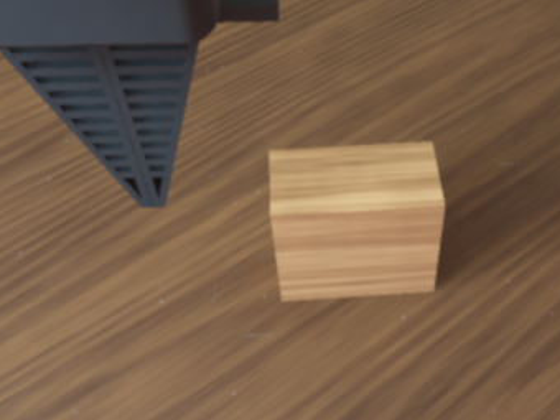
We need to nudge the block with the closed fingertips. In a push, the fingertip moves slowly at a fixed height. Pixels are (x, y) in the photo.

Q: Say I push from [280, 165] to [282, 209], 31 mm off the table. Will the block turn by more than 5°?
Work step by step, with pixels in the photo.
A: In the photo, it goes mostly down.
The center of mass is at [354, 223].
The push's line passes left of the center of mass.
Pushing down, left of the center of mass, turns it counterclockwise.
Answer: Yes.
